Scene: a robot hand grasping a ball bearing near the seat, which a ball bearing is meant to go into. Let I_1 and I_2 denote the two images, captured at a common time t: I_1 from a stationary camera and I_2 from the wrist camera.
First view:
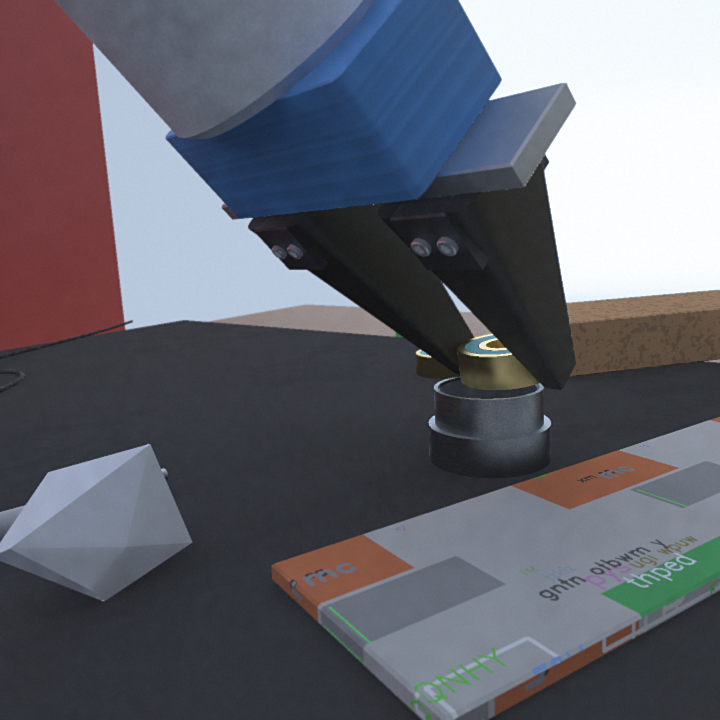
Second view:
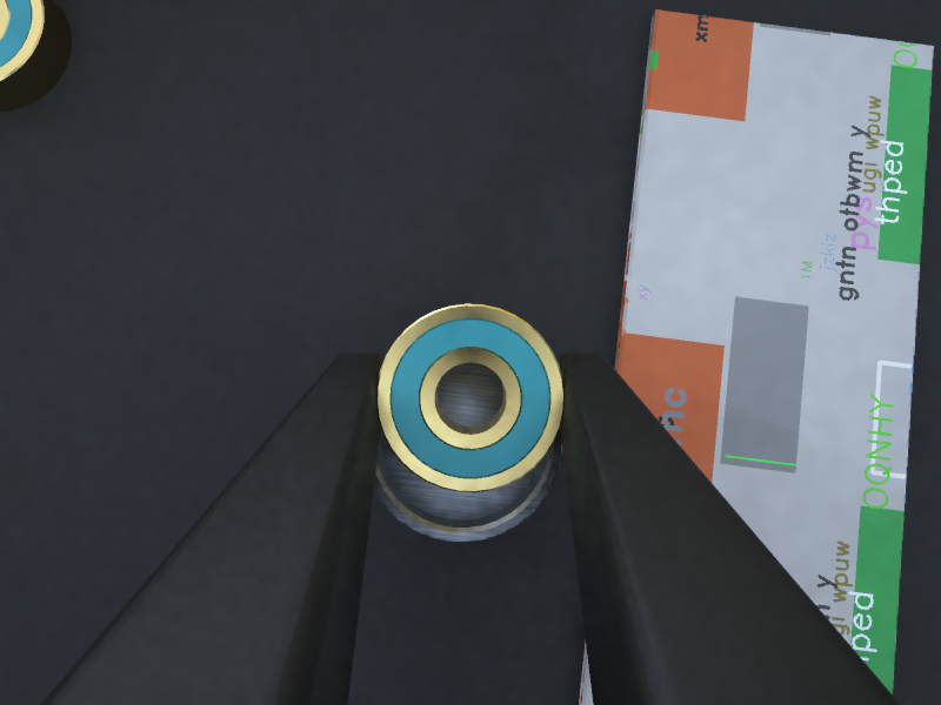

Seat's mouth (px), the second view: (462, 438)

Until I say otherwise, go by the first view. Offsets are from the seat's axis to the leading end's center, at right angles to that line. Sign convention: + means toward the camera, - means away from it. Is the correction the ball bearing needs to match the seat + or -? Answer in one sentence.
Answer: The correction is +.

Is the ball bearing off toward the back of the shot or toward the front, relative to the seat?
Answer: Toward the back
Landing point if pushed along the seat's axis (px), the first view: (506, 382)
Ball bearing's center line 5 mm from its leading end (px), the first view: (505, 359)
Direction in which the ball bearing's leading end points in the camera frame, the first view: [0.15, 0.96, 0.24]
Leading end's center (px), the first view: (506, 375)

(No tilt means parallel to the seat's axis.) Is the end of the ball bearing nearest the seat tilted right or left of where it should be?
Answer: right
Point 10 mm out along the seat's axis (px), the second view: (462, 439)
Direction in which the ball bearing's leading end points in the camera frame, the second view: [0.00, -0.02, 1.00]

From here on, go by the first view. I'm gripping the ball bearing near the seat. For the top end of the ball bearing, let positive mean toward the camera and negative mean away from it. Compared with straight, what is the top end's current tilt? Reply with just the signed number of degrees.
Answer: 5

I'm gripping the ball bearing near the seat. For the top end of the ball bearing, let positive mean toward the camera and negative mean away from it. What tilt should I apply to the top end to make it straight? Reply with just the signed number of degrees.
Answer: -5
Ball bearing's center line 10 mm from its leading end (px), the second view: (470, 398)
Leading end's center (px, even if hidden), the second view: (470, 393)
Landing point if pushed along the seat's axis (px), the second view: (470, 394)
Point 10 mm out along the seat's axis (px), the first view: (487, 354)
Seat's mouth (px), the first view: (488, 386)

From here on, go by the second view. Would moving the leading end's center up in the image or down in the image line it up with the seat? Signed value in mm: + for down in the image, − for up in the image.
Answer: 7.5

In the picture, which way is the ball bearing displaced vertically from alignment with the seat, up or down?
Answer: Up
